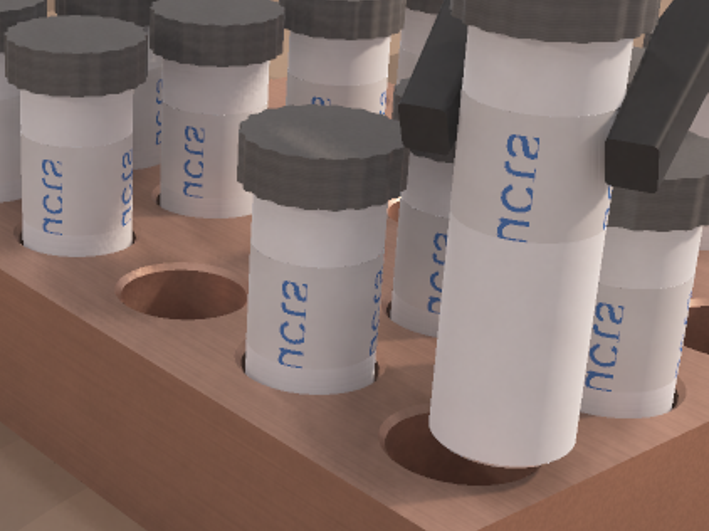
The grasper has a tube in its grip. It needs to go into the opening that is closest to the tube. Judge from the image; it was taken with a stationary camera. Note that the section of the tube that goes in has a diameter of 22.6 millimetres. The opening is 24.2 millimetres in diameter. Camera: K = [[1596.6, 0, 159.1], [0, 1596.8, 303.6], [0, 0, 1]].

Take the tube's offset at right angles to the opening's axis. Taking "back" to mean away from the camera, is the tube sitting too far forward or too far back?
too far forward

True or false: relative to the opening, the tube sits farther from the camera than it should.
False

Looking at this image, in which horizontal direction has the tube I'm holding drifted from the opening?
To the right.

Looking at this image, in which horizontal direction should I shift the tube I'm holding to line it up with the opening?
To the left.

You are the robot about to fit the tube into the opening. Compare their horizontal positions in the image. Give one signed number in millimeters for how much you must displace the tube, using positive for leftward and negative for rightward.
+5.9 mm
